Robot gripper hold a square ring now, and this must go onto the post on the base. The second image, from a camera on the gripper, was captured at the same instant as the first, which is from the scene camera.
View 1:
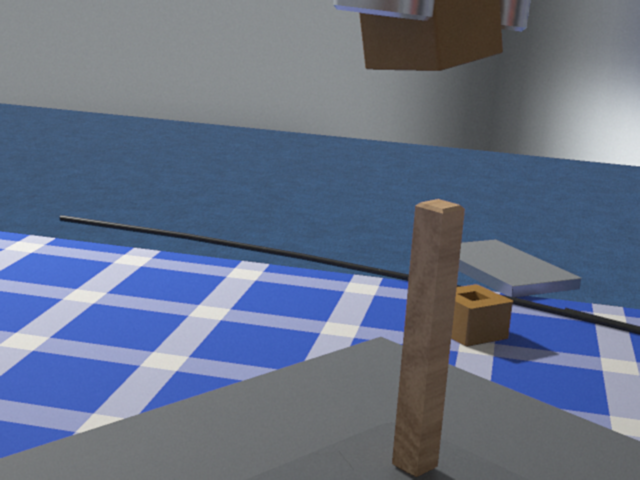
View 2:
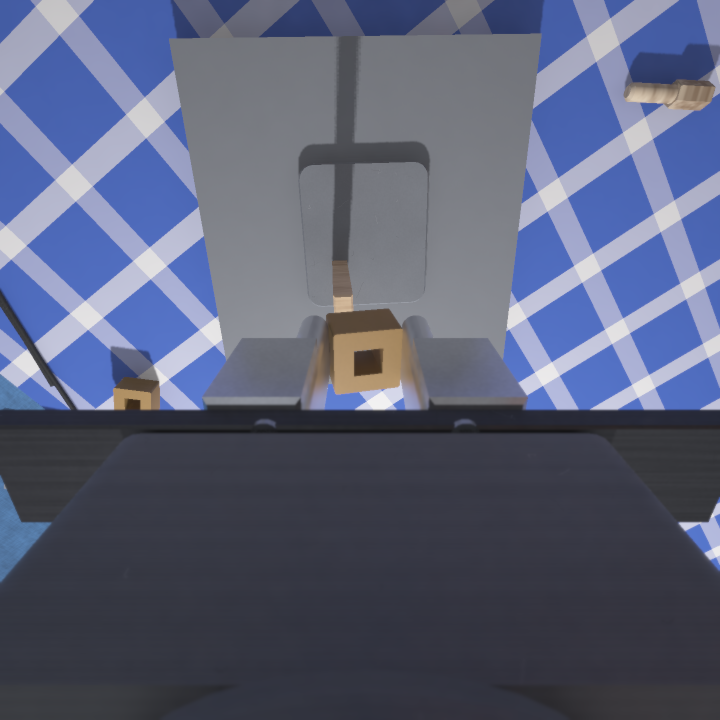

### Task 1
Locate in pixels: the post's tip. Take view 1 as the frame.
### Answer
(440, 203)
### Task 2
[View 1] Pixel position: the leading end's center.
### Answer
(433, 61)
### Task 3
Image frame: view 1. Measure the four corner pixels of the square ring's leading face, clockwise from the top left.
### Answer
(363, 69), (428, 52), (505, 52), (439, 71)
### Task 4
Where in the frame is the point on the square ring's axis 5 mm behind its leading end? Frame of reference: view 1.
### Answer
(431, 35)
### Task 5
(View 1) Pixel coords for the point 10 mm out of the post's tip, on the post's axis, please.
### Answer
(445, 156)
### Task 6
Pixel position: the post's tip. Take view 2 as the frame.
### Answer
(343, 304)
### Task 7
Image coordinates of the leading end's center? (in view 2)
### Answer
(358, 339)
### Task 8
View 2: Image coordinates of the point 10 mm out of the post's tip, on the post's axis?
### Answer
(344, 313)
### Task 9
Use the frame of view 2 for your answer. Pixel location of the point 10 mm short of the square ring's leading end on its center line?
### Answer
(365, 355)
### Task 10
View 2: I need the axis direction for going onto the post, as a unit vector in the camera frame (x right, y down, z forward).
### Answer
[-0.07, -0.42, 0.90]
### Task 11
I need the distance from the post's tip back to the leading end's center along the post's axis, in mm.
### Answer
29.2 mm
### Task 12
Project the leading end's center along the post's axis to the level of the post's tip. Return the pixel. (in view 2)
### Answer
(353, 310)
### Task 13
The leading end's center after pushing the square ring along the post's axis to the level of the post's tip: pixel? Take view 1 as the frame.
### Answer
(420, 203)
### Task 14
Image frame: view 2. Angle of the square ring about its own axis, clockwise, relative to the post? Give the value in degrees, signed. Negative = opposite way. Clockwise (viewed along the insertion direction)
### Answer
2
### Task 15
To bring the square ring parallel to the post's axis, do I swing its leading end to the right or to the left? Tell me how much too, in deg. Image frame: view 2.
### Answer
Right, 8 degrees
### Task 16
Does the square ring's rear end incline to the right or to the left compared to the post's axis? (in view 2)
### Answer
Right
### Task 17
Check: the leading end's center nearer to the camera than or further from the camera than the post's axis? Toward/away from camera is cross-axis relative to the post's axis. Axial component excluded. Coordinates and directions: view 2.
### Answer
Further
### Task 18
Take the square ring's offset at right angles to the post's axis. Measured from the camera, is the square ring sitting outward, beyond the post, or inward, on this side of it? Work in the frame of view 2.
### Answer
Outward
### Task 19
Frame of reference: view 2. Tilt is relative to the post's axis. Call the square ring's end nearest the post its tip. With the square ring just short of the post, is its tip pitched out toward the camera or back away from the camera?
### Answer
Out toward the camera
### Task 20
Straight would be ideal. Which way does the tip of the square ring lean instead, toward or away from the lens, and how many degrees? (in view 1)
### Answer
Away from the lens, 3°
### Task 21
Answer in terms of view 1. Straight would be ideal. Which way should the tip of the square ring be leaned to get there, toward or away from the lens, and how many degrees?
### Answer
Toward the lens, 3°
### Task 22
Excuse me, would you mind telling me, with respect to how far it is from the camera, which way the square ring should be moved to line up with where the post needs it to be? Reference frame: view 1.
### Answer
Farther from the camera
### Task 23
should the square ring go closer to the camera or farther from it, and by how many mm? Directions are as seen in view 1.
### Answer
farther from the camera, 1.5 mm
